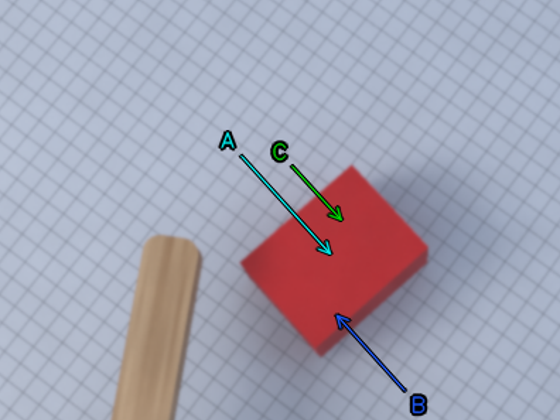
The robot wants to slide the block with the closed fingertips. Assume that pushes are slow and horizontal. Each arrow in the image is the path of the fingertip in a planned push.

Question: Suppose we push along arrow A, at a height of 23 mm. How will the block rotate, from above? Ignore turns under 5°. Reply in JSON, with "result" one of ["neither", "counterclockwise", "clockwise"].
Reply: {"result": "neither"}
